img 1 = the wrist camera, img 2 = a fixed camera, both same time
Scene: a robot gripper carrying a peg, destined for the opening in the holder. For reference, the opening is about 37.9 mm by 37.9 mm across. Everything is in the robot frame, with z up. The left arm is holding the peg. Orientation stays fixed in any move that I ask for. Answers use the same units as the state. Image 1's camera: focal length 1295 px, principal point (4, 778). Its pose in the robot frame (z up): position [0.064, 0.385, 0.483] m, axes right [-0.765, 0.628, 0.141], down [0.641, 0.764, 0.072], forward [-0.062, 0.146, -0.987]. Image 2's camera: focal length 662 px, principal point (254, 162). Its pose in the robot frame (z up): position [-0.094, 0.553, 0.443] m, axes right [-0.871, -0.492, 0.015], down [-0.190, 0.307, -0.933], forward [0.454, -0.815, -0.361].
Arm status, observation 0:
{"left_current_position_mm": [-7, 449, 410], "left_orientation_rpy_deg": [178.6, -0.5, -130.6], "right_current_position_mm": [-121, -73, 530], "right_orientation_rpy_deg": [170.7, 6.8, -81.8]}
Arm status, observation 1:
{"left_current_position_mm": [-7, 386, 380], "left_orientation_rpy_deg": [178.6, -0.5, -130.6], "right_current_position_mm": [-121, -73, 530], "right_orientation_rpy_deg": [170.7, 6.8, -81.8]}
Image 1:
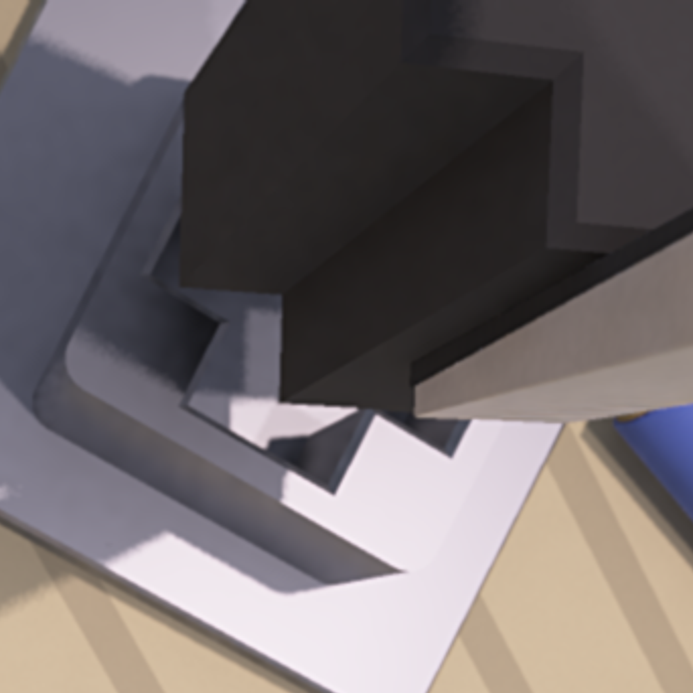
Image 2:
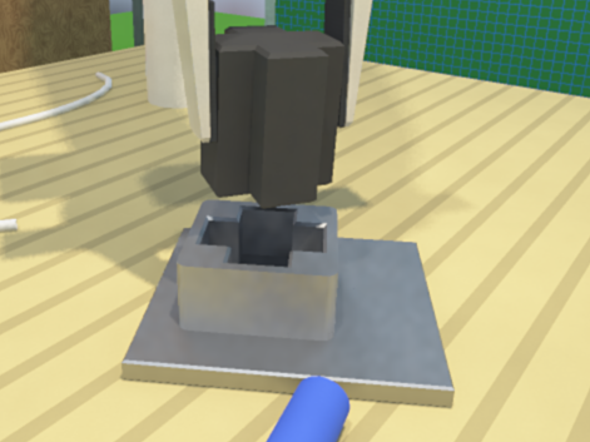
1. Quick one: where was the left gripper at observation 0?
[-7, 449, 410]

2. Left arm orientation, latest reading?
[178.6, -0.5, -130.6]

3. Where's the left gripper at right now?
[-7, 386, 380]
